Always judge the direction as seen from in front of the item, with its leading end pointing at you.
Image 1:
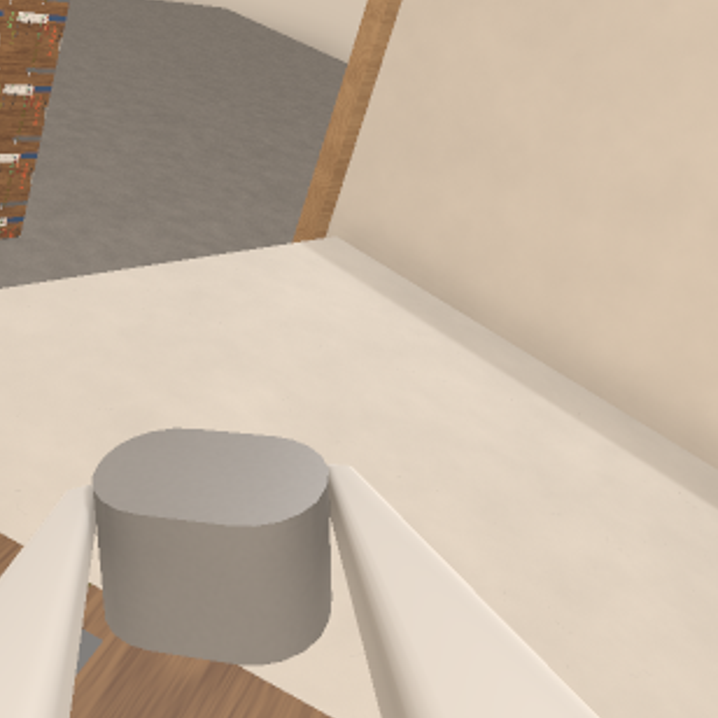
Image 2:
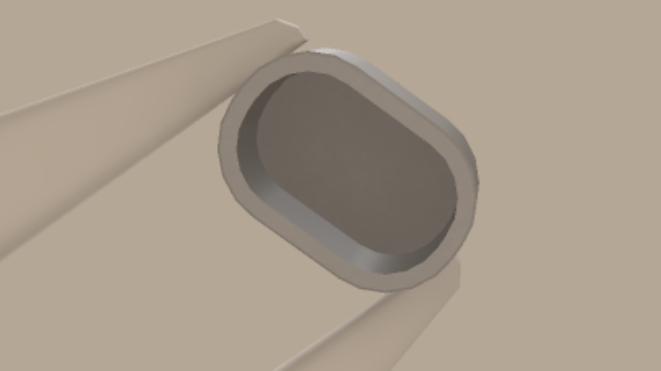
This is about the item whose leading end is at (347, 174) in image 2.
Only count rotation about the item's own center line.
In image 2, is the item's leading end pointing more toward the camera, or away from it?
Toward
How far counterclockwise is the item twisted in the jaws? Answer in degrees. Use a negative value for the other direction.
20
